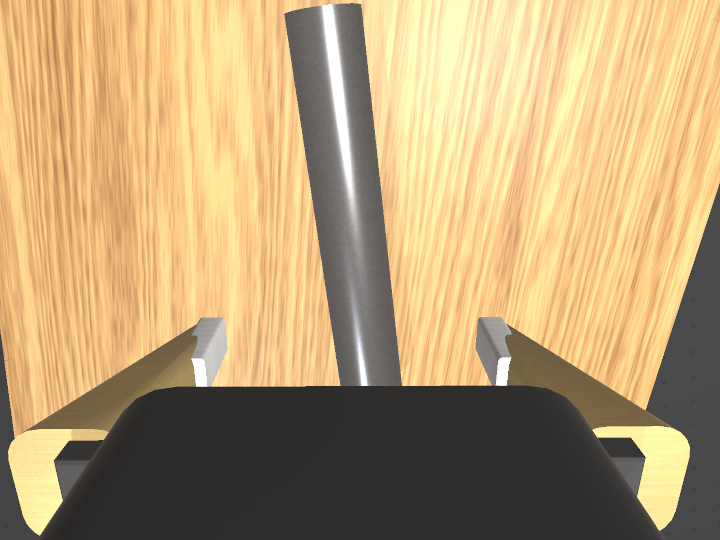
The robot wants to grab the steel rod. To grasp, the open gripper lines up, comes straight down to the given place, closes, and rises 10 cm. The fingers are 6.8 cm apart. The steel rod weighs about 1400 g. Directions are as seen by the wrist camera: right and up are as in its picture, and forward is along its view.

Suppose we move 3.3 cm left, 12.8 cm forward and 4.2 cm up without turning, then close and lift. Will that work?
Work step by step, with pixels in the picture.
Open fingertips: (223, 220) and (358, 220)
Their height above the table: 1.0 cm
Way in: a finger hits the steel rod at (360, 241).
Answer: No.

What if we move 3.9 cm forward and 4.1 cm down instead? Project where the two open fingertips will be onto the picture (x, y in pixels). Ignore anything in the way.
(254, 440) and (452, 439)

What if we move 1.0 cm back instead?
(217, 338) and (484, 338)
